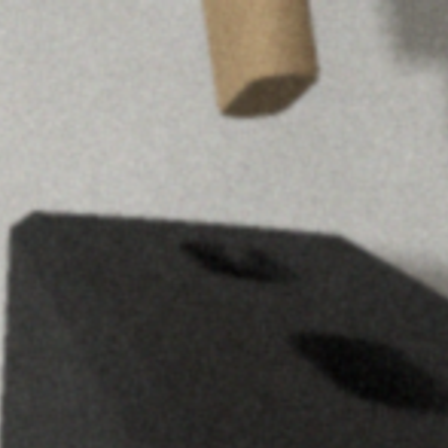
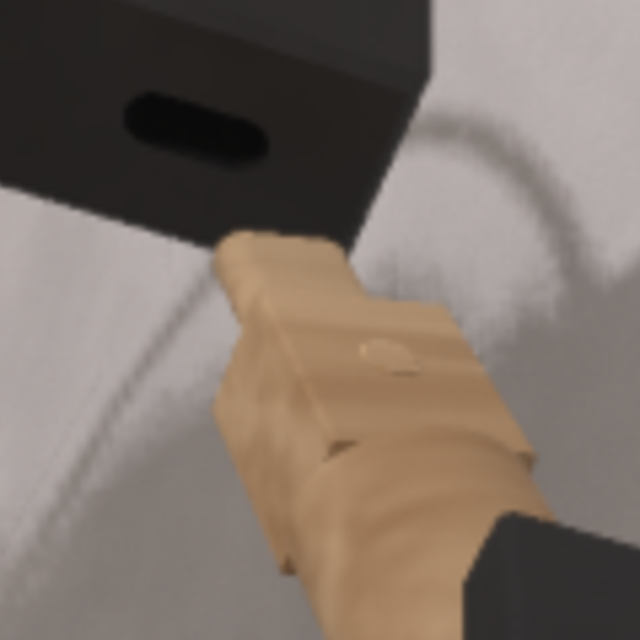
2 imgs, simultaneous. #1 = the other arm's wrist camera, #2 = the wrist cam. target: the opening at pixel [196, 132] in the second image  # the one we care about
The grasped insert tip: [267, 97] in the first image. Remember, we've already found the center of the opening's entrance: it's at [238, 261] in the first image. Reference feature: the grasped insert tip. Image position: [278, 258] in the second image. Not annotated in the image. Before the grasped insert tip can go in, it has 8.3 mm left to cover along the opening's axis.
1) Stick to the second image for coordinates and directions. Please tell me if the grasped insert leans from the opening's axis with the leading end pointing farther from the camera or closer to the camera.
farther

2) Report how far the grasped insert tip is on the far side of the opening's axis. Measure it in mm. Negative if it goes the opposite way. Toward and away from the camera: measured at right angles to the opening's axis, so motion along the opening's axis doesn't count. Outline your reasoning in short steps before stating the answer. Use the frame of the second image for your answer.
The second image: leading end at [278, 258], opening at [196, 132]
The first image: leading end at [267, 97], opening at [238, 261]
Let g be the gap along the axis, d the offset away from the second image's camera, and s the offset to the right in the second image
s ≈ 7.4 mm
In the second image it looks 8.3 mm out along the axis: 0.56 g + 0.83 d - 0.03 s = 8.3
In the first image it looks 9.6 mm out along the axis: 0.99 g + 0.07 d + 0.14 s = 9.6
Solving: g = 8.3 mm, d = 4.7 mm
Final answer: 4.7

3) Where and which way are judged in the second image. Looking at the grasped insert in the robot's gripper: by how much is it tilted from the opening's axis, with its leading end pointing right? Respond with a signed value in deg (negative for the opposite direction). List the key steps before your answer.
Leading end at [278, 258]
30 mm back along its center line: [416, 524]
If it were straight, that would be at [250, 546]
The difference has a component of 162.6 px right
At about 15.81 px/mm, that's 162.6 / 15.81 = 10.3 mm
Its tail end leans asin(10.3 / 30) = 20° that way, so its leading end points left
Final answer: -20

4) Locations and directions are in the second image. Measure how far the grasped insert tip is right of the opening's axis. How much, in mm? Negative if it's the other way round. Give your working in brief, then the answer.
Leading end at [278, 258], opening at [196, 132]
Gap along the axis ≈ 8.3 mm
Pushed straight in, it lands at [284, 193]
Its miss has a component of 95.4 px right
Scale that way ≈ 12.97 px/mm
Offset = 95.4 / 12.97 = 7.4 mm
Final answer: 7.4
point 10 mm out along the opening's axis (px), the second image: [183, 208]
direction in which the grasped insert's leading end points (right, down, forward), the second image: [-0.35, -0.45, 0.82]
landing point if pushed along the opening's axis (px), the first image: [255, 239]
